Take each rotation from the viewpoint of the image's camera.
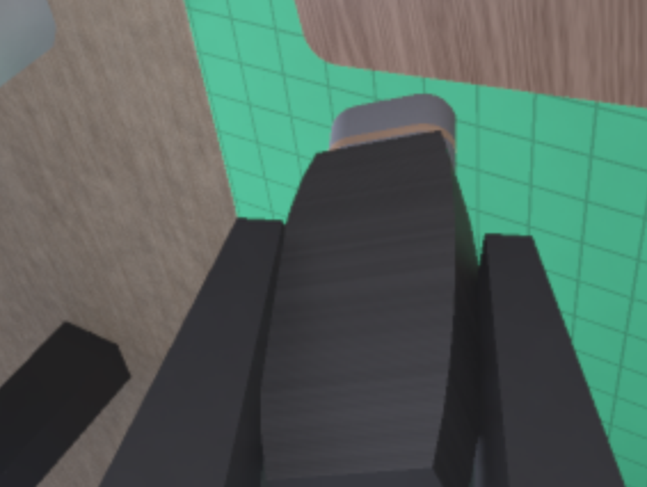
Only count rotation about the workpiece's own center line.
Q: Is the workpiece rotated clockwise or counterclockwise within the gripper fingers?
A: Counterclockwise
